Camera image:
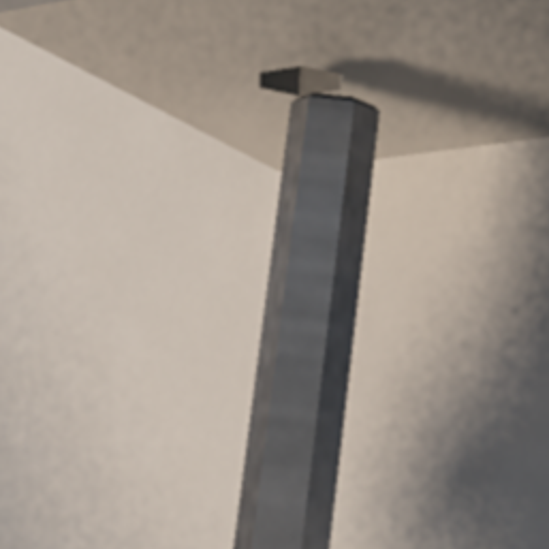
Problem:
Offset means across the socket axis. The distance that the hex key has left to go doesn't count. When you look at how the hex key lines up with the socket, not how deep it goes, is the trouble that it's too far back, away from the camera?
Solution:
No
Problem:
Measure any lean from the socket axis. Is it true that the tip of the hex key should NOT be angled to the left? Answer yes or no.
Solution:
no
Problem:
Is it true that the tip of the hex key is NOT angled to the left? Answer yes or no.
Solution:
yes
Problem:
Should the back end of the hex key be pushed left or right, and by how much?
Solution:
Right, 6°
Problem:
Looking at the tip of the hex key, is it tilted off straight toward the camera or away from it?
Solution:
Toward
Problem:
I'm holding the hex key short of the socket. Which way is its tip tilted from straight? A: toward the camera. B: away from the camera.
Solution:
A
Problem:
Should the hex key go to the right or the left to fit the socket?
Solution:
It should go to the left.
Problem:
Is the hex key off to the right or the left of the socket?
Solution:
It's off to the right.
